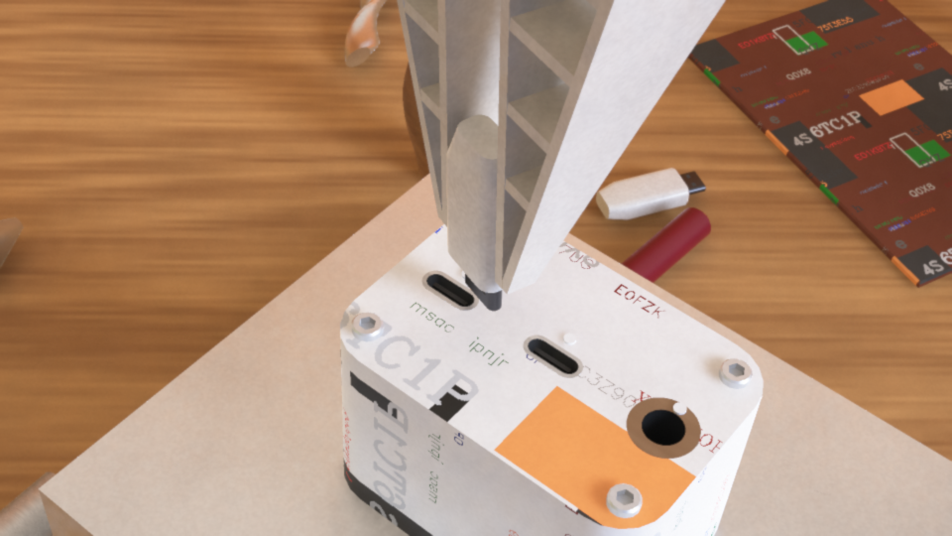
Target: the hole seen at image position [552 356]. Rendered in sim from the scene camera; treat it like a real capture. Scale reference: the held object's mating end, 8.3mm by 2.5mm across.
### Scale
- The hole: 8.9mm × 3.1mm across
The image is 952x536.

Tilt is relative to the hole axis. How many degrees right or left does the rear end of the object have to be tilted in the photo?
3° right.

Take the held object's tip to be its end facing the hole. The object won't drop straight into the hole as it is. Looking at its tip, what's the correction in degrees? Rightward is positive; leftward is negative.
-3°

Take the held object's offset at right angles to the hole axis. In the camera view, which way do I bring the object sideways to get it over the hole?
To the right

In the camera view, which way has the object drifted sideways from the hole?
To the left

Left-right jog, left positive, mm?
-12 mm

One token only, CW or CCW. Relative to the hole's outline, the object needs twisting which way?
CCW

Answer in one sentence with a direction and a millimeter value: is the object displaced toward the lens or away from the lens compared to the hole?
It is displaced 8 mm away from the lens.

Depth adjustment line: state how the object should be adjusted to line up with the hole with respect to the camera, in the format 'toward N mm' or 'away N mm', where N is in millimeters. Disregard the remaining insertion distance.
toward 8 mm
